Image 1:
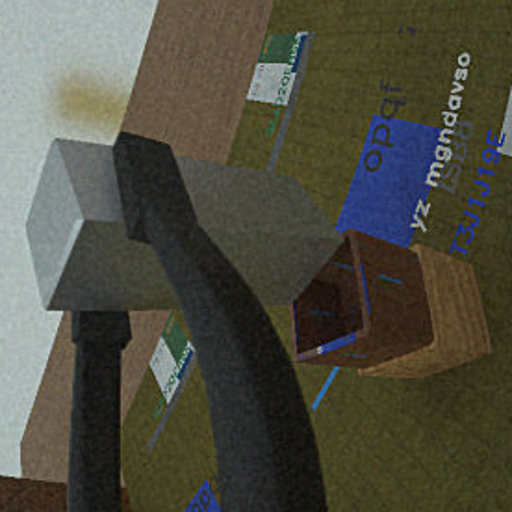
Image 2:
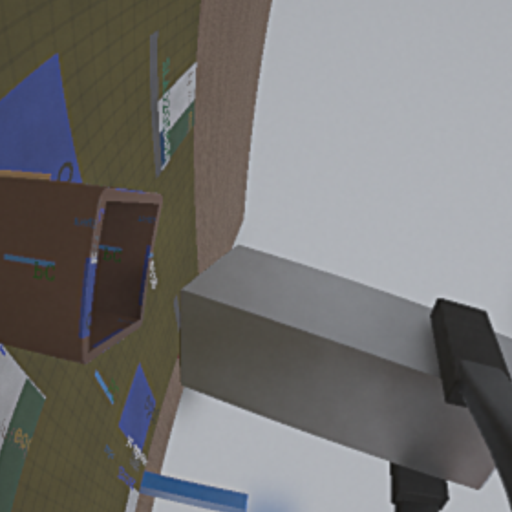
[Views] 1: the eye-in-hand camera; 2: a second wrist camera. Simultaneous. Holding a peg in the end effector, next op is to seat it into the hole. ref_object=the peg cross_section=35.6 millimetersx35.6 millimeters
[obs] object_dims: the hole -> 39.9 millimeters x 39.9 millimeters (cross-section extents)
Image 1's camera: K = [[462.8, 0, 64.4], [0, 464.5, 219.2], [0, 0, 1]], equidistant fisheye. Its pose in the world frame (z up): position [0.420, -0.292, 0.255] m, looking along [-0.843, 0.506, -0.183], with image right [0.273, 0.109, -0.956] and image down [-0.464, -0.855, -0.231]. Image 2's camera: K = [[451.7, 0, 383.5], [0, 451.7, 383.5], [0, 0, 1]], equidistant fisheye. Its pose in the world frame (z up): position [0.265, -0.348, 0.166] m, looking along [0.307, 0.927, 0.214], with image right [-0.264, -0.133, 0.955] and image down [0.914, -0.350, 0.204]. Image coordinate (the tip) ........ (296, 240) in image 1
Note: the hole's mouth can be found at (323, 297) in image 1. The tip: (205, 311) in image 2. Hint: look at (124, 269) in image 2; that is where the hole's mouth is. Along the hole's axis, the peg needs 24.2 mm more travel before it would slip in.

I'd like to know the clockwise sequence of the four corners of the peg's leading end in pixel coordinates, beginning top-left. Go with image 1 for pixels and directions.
(296, 181), (342, 239), (293, 300), (256, 241)
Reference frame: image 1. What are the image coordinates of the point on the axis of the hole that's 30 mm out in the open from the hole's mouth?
(271, 286)
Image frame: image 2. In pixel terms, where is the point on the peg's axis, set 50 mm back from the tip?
(349, 361)
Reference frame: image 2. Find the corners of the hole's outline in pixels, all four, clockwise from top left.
(106, 200), (159, 203), (140, 319), (88, 352)
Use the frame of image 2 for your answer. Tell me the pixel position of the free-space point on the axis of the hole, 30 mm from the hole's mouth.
(218, 287)
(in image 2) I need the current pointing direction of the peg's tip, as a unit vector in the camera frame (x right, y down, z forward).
[-0.94, -0.33, -0.03]
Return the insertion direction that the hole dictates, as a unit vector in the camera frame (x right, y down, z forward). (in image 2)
[-0.96, -0.20, -0.21]
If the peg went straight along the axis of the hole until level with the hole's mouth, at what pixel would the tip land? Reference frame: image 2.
(139, 297)
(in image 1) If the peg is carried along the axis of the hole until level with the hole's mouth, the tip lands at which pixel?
(336, 252)
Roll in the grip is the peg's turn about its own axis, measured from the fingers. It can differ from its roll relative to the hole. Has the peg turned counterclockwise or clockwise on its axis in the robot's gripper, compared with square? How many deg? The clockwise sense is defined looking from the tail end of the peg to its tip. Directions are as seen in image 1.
0°
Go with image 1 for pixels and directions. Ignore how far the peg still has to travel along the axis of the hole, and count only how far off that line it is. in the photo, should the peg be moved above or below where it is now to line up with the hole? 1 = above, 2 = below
2
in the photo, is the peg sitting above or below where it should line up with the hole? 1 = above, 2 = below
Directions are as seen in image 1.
1
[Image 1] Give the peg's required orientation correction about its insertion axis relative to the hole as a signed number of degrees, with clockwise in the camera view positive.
20°
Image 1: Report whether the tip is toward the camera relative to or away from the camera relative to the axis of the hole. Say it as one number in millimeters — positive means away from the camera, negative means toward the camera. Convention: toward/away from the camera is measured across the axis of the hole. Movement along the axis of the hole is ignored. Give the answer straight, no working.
-1.2
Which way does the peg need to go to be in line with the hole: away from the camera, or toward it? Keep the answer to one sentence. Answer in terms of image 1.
It needs to go away from the camera.
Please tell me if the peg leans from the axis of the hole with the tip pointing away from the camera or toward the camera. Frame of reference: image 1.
away
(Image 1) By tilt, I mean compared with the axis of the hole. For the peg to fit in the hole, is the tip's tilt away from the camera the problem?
Yes
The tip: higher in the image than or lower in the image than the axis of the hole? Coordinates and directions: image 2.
lower
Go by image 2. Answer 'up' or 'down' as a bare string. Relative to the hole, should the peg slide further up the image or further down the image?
up
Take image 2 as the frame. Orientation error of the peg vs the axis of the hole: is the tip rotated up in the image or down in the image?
up
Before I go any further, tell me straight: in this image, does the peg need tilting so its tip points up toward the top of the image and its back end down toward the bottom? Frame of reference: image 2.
No
